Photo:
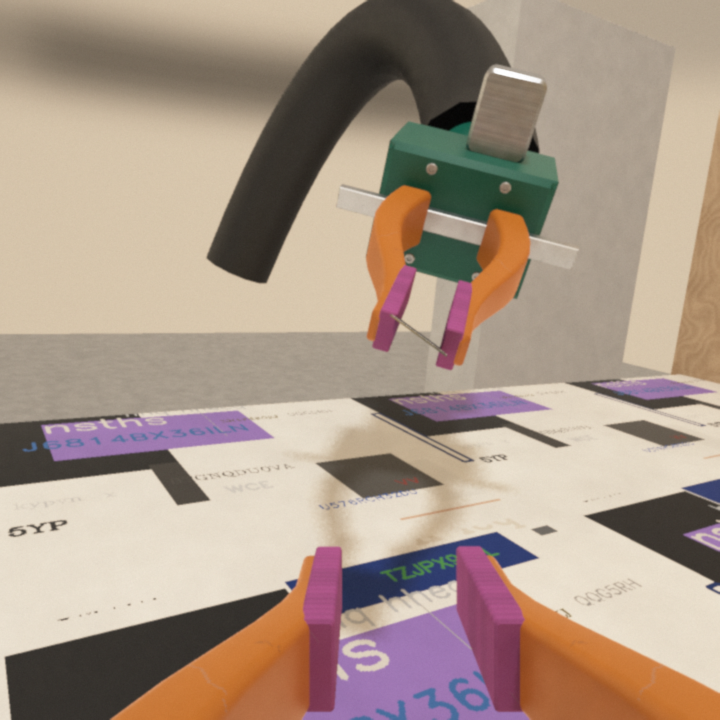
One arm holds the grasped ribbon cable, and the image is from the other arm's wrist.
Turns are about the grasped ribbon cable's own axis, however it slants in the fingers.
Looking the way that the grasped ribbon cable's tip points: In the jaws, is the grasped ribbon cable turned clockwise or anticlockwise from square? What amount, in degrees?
anticlockwise, 20.3 deg

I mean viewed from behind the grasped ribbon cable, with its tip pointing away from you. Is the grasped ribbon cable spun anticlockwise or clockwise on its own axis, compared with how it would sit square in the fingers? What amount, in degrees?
anticlockwise, 20.3 deg

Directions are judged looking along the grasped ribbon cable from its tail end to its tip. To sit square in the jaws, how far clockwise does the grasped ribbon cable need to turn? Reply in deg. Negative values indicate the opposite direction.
20.3
